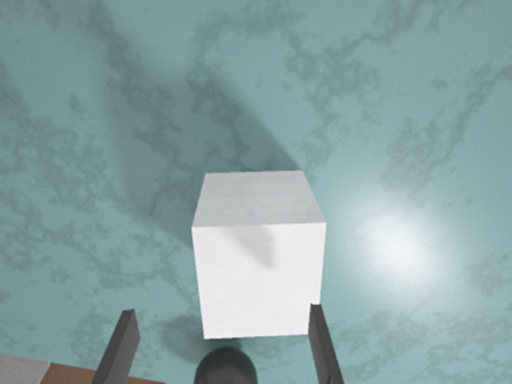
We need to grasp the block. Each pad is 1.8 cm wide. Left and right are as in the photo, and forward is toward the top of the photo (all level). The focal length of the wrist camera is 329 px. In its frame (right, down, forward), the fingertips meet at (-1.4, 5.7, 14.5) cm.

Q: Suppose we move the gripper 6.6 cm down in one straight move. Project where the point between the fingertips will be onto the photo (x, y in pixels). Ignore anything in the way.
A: (229, 237)

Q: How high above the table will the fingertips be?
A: 2.1 cm

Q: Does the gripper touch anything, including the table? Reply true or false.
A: true
